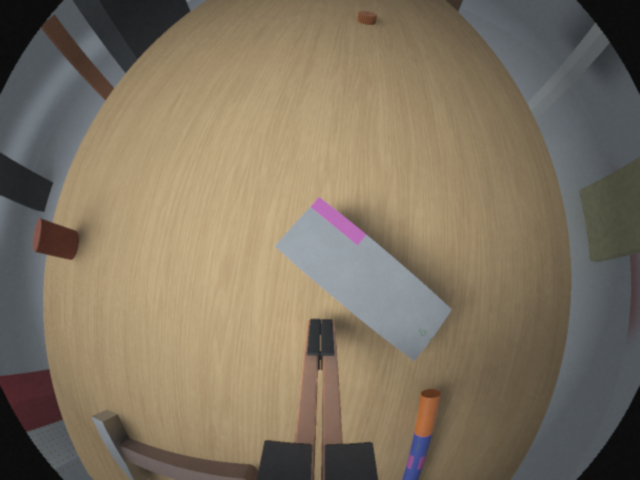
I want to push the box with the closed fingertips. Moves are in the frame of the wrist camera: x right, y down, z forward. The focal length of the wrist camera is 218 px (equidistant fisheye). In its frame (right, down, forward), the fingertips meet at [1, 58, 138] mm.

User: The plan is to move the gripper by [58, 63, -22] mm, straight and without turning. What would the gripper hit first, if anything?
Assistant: Nothing

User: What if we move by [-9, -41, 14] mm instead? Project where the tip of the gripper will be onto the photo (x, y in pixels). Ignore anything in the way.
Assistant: [308, 264]
